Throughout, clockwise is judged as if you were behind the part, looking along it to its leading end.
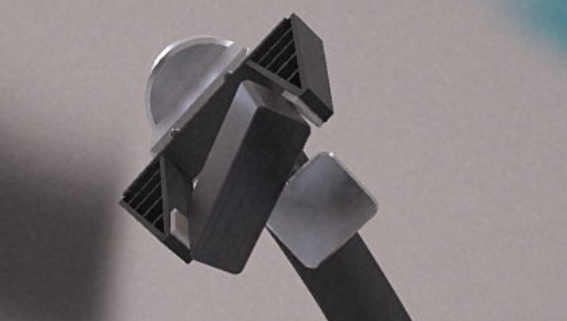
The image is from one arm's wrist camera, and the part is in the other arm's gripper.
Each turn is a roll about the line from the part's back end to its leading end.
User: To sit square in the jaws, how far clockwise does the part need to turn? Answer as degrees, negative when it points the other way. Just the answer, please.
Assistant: -19.9
